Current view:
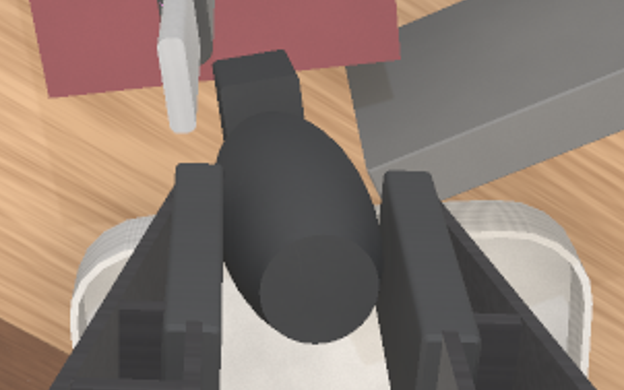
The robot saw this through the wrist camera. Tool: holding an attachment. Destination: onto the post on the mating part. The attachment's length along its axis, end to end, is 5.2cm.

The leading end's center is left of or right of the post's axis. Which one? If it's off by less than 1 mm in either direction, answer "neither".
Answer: right

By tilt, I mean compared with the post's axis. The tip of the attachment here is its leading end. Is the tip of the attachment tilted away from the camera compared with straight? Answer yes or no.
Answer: yes

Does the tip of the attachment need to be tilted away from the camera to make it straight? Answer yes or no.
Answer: no

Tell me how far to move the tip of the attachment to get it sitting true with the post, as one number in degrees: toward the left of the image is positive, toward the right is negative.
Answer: -6°

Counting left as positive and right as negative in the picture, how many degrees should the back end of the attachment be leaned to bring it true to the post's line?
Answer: 6°

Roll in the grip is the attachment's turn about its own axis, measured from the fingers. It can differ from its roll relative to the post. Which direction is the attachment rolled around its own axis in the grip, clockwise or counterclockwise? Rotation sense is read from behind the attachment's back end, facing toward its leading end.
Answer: counterclockwise

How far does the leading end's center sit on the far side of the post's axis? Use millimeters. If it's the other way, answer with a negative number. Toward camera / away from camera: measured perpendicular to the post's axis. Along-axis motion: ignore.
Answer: 4.2

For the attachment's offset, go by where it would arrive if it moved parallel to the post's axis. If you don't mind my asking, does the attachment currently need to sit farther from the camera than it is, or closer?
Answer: closer
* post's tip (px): (176, 86)
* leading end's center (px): (258, 126)
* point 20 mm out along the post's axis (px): (171, 146)
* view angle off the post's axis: 26°
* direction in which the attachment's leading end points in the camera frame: [-0.09, -0.28, 0.96]
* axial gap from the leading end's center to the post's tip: 5.0 mm
